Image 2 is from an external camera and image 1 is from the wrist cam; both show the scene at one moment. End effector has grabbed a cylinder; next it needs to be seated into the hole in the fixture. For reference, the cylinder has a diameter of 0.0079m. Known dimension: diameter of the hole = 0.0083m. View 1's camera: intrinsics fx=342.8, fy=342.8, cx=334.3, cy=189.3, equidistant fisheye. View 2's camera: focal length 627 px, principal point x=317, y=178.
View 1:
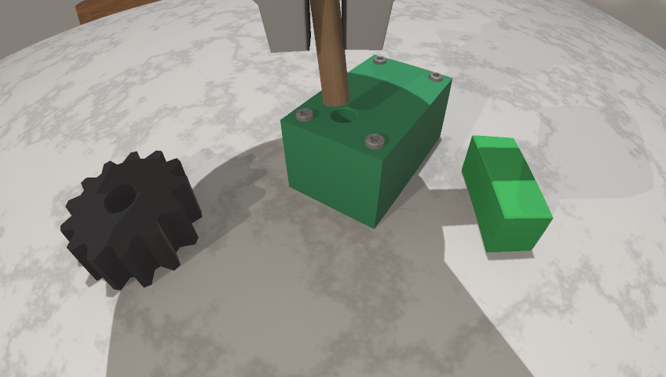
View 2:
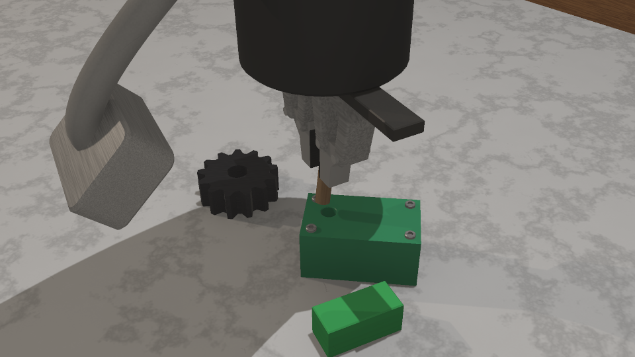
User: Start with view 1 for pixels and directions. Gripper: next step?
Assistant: Swing the cylinder's tail end 6° right and 10° toward the camera, pivoting on its tip. Shift the cylinder 2.2 mm right and 2.6 mm away from the camera. Then push it straight in.
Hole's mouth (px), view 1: x=343, y=114
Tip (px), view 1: x=336, y=101
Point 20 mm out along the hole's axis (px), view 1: x=344, y=56
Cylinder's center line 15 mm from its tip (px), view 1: x=330, y=52
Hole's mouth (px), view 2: x=328, y=211
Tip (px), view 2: x=322, y=201
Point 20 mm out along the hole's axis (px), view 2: x=328, y=181
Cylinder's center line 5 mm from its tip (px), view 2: x=323, y=192
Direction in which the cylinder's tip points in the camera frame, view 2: [-0.09, 0.89, 0.44]
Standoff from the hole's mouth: 6.5 mm
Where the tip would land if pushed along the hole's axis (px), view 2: x=322, y=210
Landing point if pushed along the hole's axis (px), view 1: x=336, y=119
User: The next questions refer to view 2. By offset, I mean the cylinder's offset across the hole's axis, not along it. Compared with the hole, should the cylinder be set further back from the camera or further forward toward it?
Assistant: Further forward
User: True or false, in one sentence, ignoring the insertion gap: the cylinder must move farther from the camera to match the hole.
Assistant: False, it must not move farther from the camera.
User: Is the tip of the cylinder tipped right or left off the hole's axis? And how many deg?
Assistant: Left, 6°
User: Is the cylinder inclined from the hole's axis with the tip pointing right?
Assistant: No
